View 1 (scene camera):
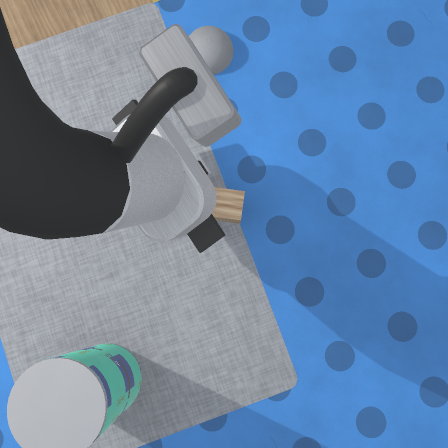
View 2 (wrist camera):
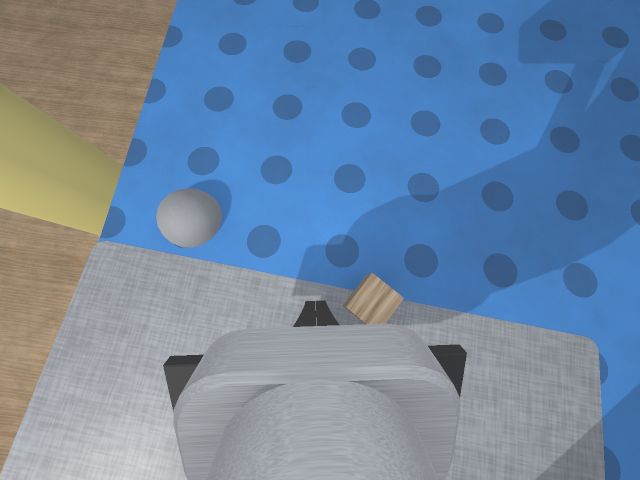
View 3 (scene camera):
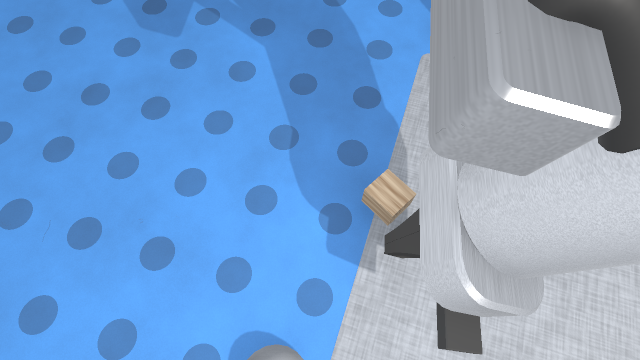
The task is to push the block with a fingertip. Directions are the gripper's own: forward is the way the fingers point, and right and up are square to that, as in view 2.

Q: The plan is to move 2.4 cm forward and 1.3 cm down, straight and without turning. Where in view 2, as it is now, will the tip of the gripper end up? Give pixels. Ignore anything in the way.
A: (315, 308)

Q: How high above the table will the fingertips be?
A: -1.8 cm

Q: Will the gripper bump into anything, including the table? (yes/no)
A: yes

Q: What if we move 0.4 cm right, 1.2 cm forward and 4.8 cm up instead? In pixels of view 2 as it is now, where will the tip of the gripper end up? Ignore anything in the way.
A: (319, 228)

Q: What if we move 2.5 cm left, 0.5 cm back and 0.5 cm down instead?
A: (273, 324)

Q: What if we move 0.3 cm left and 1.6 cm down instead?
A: (311, 333)

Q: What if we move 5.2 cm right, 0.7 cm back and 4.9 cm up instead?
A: (412, 231)

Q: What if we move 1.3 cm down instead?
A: (316, 328)
